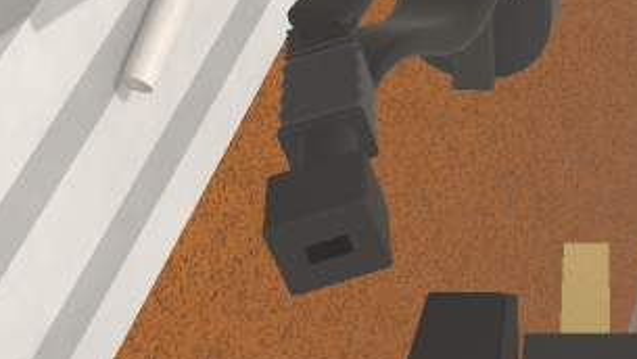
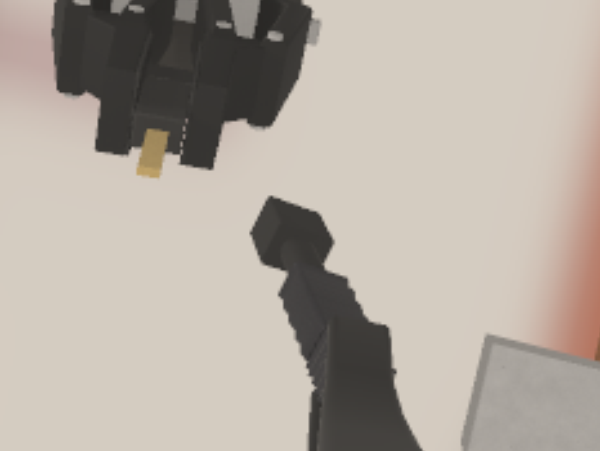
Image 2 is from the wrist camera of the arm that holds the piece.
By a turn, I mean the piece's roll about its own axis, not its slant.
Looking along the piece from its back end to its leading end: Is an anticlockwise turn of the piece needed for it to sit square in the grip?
Yes

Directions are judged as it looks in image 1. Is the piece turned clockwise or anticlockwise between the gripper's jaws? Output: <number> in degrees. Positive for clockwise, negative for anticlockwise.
-15.0

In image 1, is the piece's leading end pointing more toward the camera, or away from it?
Toward
